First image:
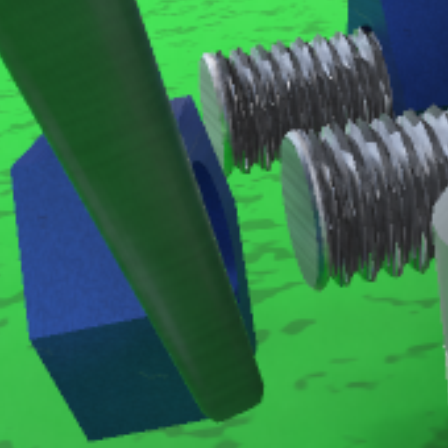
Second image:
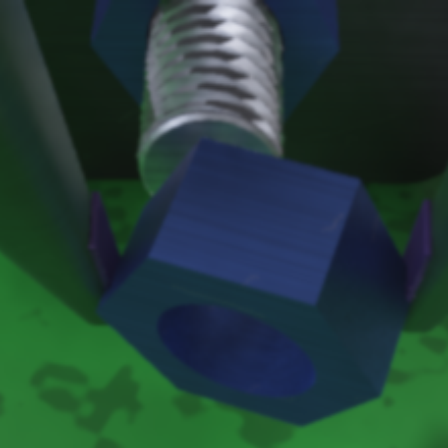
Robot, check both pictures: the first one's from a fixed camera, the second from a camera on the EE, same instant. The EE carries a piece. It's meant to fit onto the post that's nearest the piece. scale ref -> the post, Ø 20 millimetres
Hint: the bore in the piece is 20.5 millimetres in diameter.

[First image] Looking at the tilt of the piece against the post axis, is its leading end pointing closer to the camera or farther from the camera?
closer

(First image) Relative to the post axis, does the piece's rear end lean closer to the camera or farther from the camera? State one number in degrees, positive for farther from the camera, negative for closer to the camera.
20

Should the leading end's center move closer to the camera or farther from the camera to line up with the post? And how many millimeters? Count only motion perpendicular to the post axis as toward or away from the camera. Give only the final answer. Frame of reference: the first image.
9 mm farther

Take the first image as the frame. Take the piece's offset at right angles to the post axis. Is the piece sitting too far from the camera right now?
No

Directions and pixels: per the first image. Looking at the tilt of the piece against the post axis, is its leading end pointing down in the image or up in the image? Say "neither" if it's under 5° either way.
neither

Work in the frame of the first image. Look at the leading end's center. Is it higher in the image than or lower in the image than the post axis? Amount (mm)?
3 mm lower

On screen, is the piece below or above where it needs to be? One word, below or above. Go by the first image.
below

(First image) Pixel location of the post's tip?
x=298, y=212

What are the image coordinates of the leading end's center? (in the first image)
x=214, y=249

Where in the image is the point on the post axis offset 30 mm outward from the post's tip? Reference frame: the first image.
x=44, y=256

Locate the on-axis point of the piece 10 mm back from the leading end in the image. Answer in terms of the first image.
x=128, y=267

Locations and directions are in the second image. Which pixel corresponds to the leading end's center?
x=278, y=242

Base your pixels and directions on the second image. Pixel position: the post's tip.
x=210, y=174

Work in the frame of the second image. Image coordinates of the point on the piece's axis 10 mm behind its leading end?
x=253, y=306

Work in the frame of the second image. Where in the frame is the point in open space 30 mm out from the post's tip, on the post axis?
x=204, y=359

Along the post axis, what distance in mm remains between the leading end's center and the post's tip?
12 mm

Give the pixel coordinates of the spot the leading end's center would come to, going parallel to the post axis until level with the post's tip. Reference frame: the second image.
x=277, y=176

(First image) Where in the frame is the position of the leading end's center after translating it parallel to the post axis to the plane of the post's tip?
x=315, y=231

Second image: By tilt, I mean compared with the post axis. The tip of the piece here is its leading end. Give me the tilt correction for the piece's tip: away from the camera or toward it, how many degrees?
Away from the camera, 7°

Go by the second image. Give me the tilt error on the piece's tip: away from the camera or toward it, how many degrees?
Toward the camera, 7°
